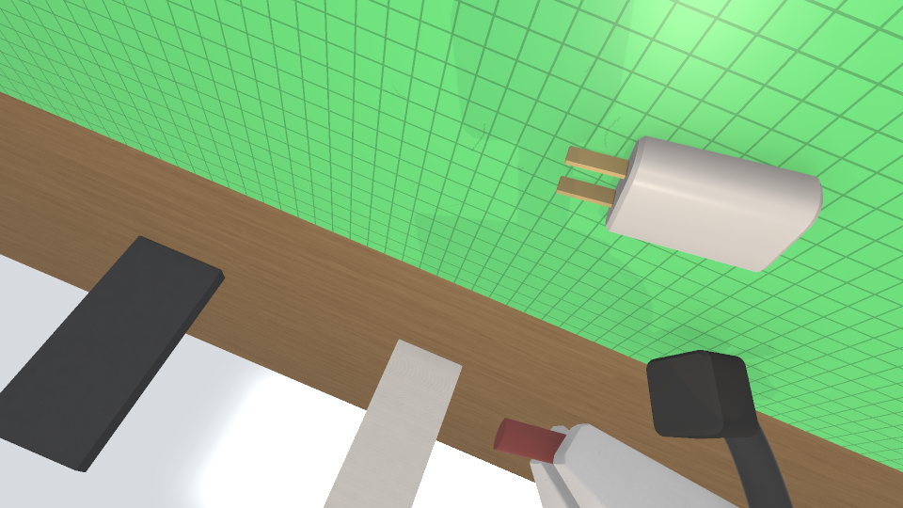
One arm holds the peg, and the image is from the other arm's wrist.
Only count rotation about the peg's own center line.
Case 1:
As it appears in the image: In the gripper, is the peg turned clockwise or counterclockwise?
clockwise
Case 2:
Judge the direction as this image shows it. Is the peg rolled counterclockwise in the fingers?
no
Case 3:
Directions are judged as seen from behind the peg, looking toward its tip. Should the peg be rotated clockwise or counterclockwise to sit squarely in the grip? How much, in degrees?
28° clockwise
